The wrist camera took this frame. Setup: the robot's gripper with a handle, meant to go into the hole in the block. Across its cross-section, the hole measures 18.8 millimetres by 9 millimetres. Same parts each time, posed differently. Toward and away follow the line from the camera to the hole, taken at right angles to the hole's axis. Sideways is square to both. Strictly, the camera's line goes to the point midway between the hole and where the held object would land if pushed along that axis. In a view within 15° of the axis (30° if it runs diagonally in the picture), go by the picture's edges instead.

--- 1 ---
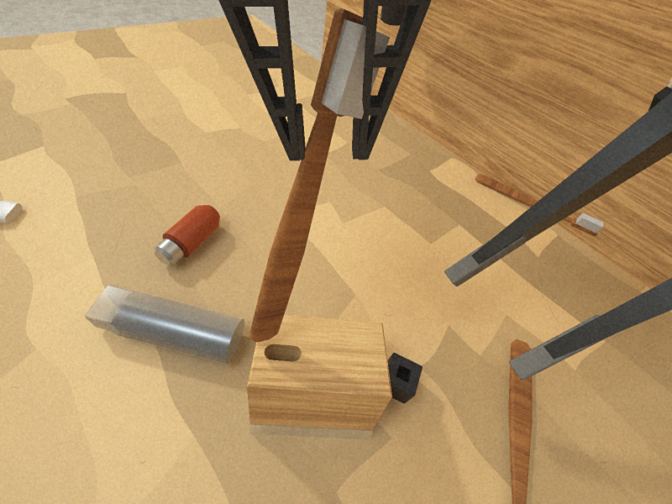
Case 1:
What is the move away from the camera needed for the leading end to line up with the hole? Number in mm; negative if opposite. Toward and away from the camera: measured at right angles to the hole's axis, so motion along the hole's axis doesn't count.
-4.2

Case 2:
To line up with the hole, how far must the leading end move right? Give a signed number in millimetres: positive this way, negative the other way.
10.3
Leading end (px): (262, 338)
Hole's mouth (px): (283, 352)

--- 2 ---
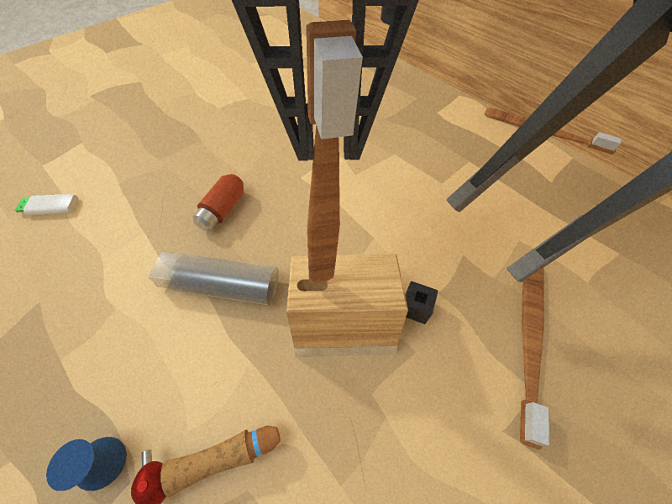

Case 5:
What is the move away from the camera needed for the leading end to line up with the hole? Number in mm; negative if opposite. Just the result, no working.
0.0

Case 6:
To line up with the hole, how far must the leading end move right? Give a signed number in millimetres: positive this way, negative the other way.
-5.6
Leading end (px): (321, 279)
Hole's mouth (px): (312, 285)

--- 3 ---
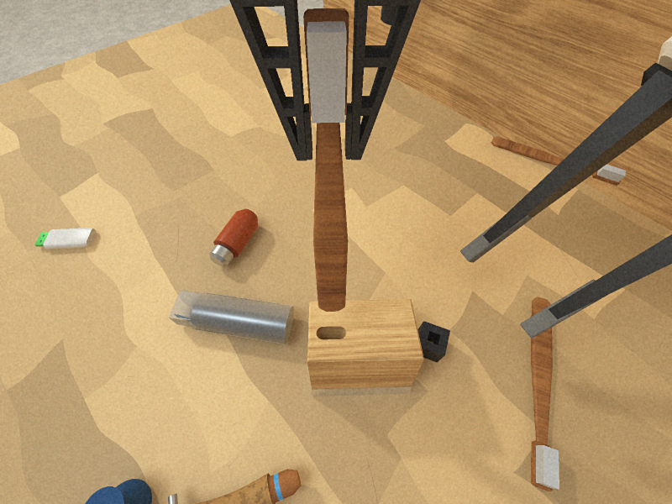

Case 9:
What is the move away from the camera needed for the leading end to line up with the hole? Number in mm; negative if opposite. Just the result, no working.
0.5

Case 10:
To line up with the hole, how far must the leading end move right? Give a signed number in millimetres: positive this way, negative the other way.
-0.7
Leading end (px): (331, 309)
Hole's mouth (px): (331, 332)

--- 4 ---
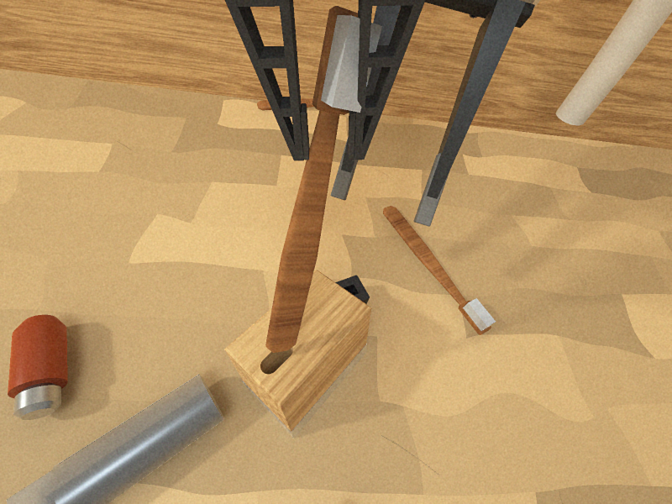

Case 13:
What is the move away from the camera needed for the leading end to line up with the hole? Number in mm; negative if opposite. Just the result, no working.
-0.4

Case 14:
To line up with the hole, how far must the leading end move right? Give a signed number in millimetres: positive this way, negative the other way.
-2.6
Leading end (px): (280, 349)
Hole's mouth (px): (277, 357)

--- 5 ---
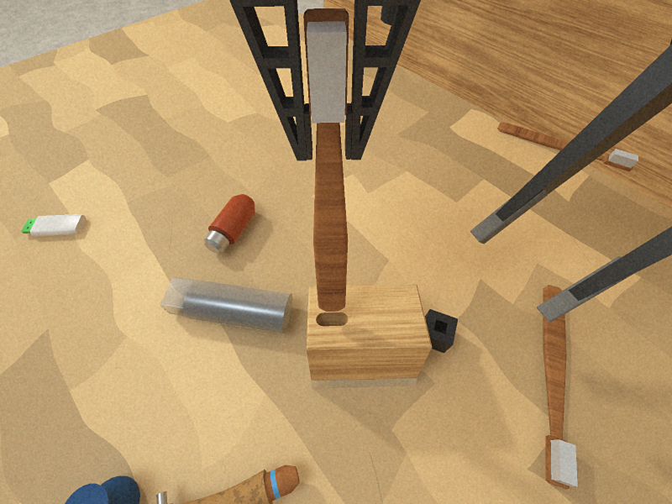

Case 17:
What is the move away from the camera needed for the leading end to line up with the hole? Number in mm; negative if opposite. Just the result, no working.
0.0

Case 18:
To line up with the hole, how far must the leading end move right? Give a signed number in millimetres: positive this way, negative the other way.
0.0
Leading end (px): (331, 309)
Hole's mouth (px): (332, 319)

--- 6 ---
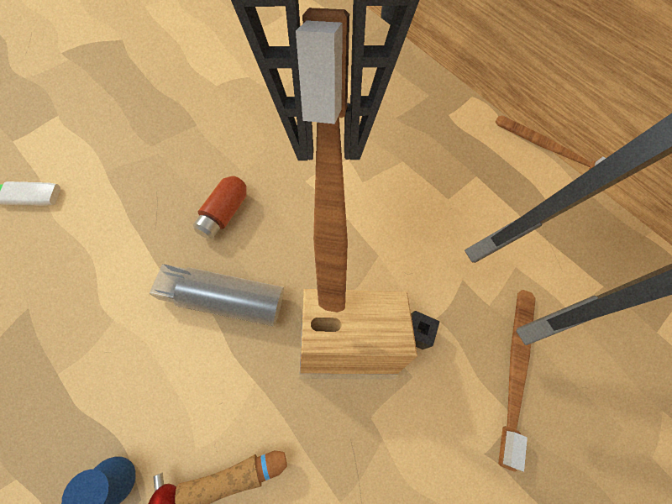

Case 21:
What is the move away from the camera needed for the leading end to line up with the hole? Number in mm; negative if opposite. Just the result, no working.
-1.4

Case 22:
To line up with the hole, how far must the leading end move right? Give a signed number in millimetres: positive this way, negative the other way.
-1.3
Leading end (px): (331, 309)
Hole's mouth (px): (326, 324)

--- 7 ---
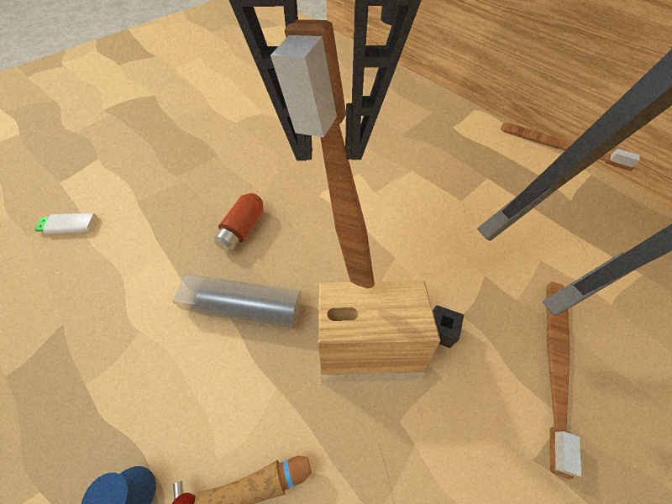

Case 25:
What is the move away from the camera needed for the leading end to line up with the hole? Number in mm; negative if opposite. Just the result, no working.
-11.1

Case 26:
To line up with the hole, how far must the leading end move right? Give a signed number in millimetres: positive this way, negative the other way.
-10.6
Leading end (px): (362, 284)
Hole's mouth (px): (342, 314)

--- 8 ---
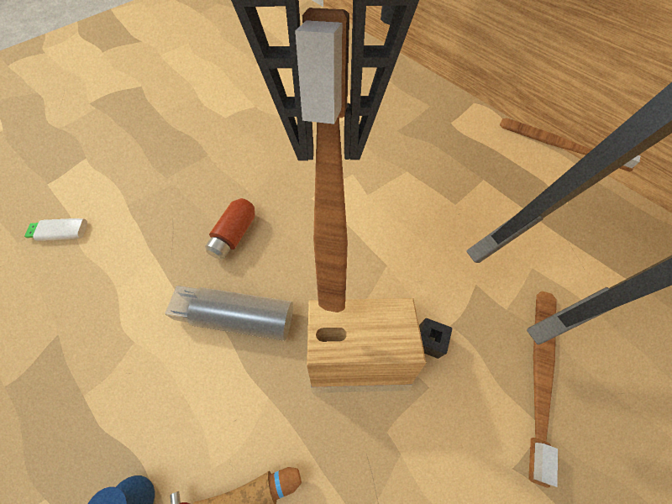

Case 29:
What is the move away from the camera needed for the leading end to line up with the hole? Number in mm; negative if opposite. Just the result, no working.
-4.6

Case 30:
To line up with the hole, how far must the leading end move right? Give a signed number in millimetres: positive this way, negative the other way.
-0.7
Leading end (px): (331, 309)
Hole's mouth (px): (331, 334)
